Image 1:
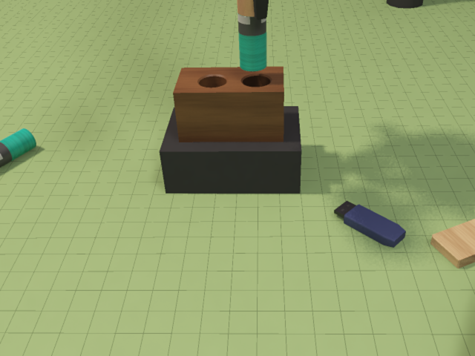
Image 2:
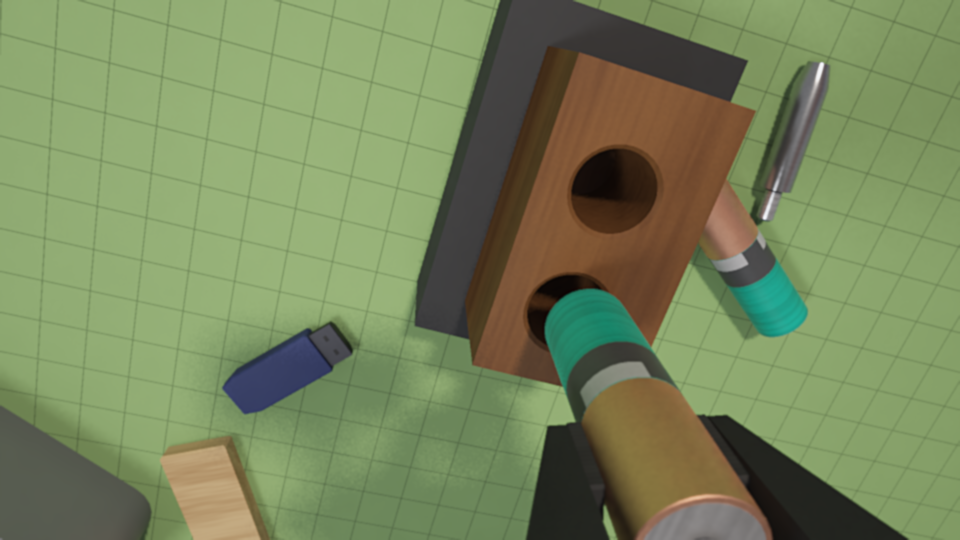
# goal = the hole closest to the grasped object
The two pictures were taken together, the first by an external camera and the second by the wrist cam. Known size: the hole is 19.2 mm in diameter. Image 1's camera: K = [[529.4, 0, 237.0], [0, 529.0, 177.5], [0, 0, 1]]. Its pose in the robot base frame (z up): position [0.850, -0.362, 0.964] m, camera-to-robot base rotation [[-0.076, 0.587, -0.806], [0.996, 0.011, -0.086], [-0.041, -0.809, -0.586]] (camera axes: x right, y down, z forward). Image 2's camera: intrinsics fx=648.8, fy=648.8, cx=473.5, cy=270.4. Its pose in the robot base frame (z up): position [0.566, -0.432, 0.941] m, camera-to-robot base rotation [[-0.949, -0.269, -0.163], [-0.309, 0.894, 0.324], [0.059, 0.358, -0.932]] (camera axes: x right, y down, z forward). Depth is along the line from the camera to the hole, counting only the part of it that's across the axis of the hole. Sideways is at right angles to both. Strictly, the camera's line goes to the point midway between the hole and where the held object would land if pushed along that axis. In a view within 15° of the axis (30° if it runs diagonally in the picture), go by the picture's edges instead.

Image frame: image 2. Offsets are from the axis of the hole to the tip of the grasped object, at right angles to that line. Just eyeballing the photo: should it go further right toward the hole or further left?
It should go further left.

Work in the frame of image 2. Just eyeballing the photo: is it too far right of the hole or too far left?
It's too far right.

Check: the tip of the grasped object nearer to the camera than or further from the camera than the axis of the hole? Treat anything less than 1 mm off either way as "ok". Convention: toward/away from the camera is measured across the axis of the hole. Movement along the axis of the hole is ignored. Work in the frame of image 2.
ok

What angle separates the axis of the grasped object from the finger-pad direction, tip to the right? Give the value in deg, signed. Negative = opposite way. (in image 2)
0
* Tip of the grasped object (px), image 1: [253, 66]
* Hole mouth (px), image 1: [256, 80]
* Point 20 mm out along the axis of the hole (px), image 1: [255, 52]
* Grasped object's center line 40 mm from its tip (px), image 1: [251, 7]
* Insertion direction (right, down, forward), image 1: [0.04, 0.81, 0.59]
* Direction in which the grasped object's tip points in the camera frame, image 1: [0.04, 0.81, 0.59]
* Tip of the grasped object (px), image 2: [586, 327]
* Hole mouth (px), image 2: [568, 314]
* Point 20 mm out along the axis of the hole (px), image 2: [587, 355]
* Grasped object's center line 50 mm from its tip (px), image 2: [661, 477]
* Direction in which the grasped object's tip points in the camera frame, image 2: [-0.06, -0.36, 0.93]
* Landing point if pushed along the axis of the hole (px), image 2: [577, 308]
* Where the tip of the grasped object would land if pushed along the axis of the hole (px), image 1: [253, 79]
